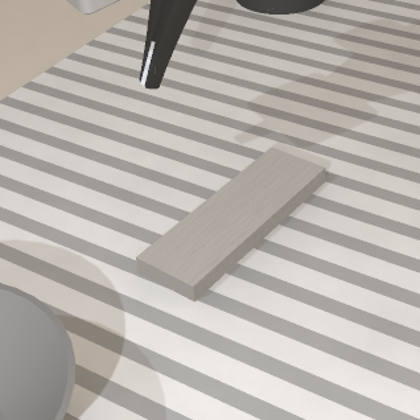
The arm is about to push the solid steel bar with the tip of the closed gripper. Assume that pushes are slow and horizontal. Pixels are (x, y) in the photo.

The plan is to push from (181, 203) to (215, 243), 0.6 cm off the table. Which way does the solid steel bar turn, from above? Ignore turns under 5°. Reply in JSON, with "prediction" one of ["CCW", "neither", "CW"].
{"prediction": "CCW"}
